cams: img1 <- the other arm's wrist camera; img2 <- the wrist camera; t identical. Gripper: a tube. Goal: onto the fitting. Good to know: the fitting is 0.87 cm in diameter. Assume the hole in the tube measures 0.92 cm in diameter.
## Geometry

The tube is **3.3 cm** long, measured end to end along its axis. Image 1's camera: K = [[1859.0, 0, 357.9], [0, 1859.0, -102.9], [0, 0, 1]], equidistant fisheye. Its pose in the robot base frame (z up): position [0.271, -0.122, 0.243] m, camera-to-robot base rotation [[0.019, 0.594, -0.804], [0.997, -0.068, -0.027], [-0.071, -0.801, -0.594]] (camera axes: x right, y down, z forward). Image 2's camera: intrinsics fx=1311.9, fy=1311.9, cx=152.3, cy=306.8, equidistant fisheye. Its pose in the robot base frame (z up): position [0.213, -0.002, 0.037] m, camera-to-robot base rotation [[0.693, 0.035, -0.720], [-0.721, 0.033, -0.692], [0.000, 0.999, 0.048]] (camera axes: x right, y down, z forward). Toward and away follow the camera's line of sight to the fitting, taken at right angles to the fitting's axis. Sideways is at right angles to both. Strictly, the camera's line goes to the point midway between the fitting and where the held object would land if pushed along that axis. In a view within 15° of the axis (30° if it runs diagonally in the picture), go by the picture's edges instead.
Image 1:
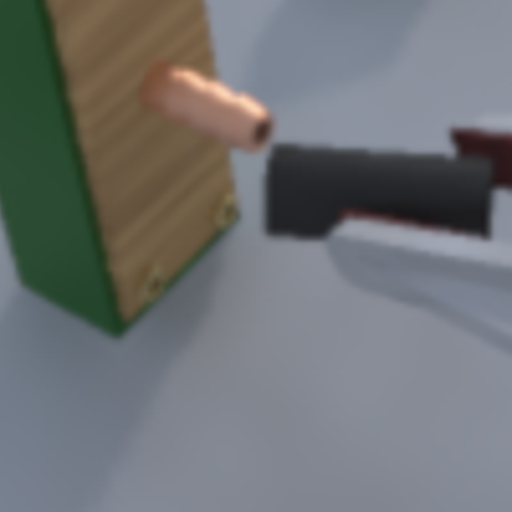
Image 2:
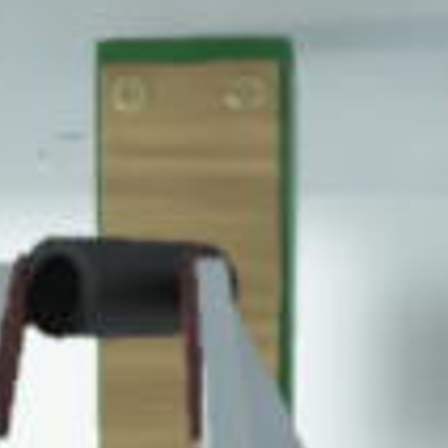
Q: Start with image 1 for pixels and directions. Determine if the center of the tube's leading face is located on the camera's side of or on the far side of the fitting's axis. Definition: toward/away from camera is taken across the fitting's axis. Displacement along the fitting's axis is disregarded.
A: camera's side
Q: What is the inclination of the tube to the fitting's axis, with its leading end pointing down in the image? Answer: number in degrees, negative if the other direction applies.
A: +20
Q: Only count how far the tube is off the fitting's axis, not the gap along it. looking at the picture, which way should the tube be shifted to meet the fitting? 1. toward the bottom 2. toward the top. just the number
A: 2
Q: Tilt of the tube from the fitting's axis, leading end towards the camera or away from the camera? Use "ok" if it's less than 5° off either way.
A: towards
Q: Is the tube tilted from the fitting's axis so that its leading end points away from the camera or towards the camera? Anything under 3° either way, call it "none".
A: towards
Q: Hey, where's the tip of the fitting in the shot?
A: [261, 133]
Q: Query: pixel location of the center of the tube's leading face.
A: [271, 189]
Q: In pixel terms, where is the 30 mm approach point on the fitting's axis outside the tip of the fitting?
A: [424, 206]
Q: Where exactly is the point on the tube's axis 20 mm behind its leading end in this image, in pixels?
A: [402, 199]
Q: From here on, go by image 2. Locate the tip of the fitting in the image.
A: [164, 308]
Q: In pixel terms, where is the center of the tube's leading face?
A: [200, 289]
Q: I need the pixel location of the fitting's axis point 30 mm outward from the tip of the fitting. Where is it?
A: [129, 319]
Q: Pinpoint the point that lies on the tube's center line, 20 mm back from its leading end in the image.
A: [118, 288]
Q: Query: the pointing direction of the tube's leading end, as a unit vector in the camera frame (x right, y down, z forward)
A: [0.60, 0.00, 0.80]
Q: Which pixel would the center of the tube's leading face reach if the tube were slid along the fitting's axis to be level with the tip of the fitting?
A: [205, 287]
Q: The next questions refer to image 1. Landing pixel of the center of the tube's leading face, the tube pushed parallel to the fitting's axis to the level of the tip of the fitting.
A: [237, 174]
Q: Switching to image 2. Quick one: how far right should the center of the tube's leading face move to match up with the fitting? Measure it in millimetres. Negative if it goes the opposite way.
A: -6.6
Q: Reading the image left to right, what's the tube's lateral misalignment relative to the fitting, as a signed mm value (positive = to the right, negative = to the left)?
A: +6.6 mm
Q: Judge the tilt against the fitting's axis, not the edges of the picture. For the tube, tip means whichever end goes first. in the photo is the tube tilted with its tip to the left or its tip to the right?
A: right
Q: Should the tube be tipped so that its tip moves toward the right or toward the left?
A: Its tip should move toward the left.
